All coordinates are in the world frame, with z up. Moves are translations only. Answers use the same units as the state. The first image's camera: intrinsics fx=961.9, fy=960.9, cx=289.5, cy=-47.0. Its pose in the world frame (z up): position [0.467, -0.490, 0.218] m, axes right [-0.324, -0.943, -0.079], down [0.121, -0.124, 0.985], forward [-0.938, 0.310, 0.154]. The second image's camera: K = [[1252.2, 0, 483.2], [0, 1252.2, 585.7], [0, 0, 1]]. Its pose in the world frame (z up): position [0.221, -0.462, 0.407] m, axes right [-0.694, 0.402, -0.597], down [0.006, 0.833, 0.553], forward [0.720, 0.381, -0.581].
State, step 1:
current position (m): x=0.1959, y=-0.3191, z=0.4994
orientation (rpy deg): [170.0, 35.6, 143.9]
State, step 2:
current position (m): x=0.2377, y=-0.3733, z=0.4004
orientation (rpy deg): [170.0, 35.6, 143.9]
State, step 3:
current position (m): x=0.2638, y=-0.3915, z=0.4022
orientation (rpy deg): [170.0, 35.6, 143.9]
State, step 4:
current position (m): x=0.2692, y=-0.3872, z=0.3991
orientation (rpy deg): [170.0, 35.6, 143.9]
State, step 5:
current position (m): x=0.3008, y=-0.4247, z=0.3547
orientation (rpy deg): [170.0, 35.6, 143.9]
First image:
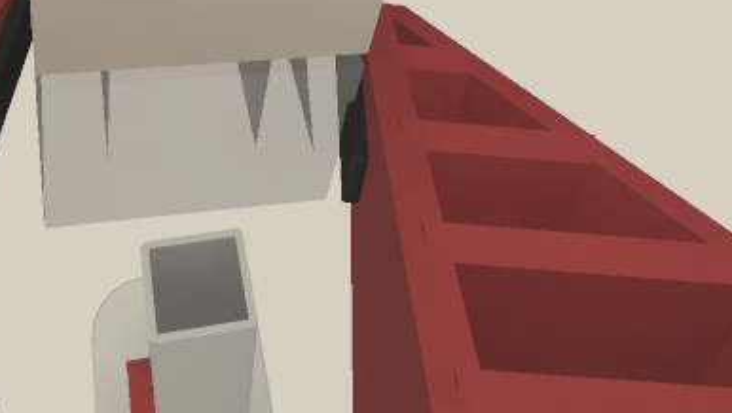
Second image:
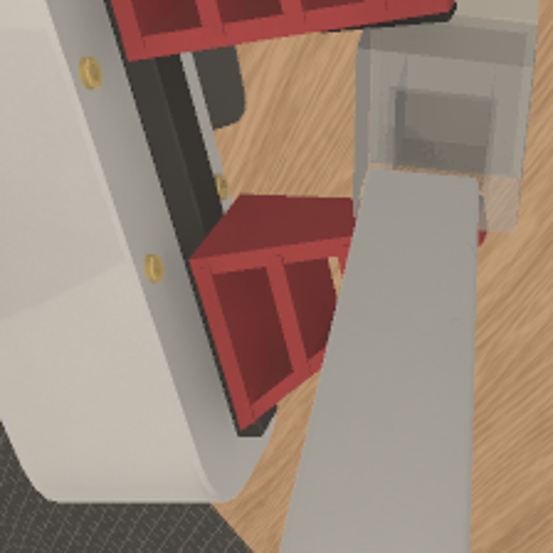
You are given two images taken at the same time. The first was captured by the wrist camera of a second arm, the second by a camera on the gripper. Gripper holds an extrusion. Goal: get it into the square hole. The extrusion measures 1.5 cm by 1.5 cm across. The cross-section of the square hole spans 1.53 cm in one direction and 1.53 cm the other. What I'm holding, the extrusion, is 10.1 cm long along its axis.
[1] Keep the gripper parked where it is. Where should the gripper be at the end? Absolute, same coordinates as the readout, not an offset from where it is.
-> x=0.3008, y=-0.4247, z=0.3547
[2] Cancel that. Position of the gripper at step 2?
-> x=0.2377, y=-0.3733, z=0.4004
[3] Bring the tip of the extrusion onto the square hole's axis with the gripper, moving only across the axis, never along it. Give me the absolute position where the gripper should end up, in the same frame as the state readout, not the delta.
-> x=0.3042, y=-0.4202, z=0.3554
